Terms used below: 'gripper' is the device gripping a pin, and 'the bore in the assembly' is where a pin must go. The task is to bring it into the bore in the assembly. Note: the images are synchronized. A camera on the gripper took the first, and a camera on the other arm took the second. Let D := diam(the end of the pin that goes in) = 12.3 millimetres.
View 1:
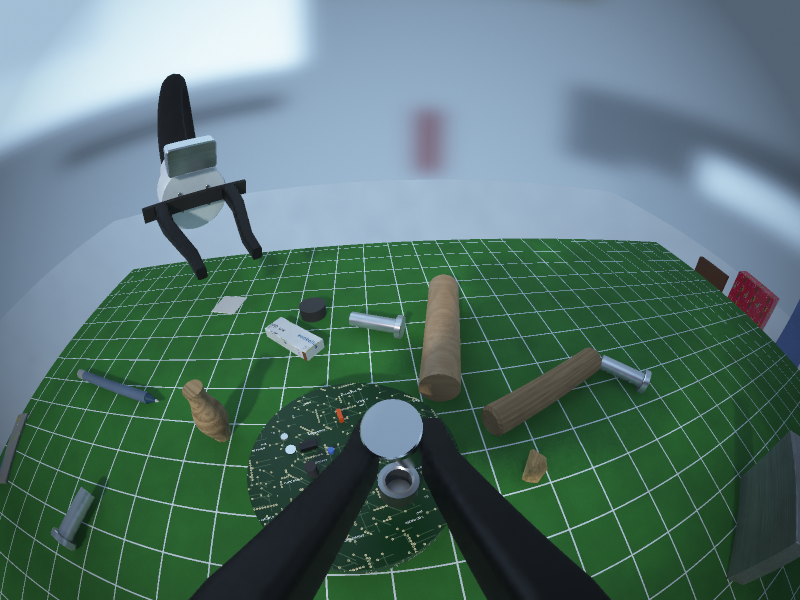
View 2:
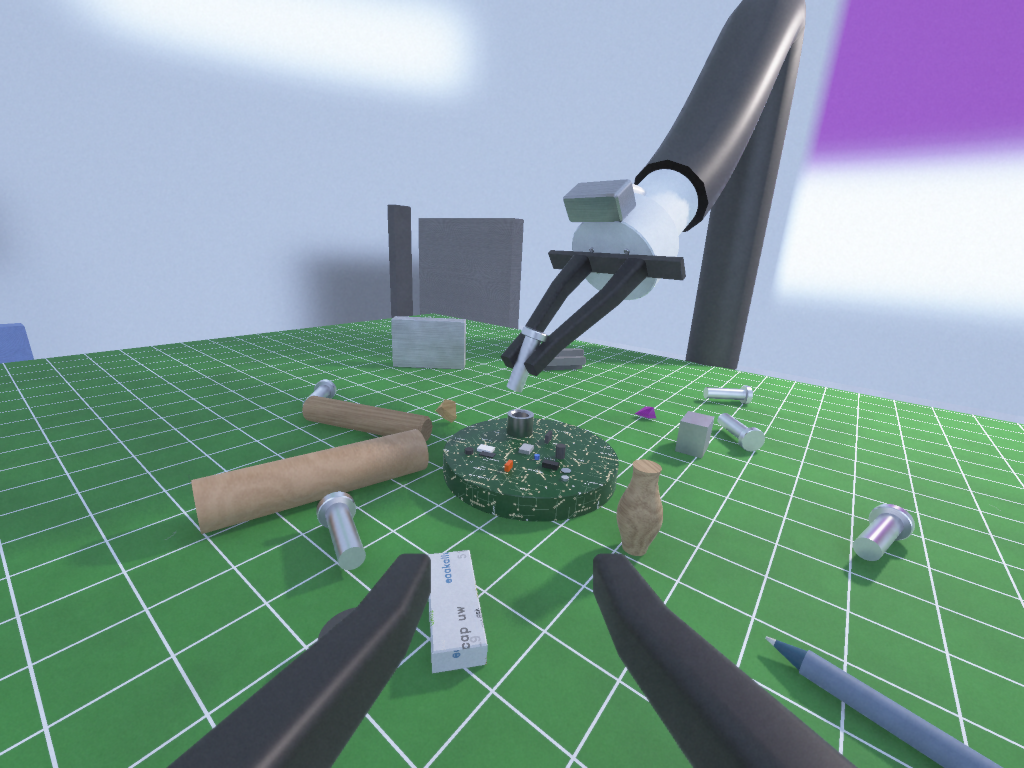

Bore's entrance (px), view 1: (398, 479)
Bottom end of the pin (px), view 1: (408, 455)
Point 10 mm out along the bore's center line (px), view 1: (398, 471)
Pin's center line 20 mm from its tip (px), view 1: (402, 445)
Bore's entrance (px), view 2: (520, 413)
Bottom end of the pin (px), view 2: (514, 389)
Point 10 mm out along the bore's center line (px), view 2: (521, 401)
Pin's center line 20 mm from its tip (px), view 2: (523, 364)
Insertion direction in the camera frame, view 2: [-0.05, 0.95, 0.30]
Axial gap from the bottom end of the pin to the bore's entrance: 19 mm
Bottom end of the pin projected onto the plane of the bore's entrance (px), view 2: (513, 413)
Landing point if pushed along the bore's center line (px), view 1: (407, 472)
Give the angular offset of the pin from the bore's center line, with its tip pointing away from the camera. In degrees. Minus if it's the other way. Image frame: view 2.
-6
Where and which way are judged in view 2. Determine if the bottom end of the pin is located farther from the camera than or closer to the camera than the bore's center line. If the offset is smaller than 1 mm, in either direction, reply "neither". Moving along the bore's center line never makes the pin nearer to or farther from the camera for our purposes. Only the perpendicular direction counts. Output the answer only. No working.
neither
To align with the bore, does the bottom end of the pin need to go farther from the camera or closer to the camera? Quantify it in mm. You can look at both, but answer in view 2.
0 mm
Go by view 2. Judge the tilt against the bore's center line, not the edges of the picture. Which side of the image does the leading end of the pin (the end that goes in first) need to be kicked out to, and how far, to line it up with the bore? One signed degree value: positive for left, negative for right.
-18°
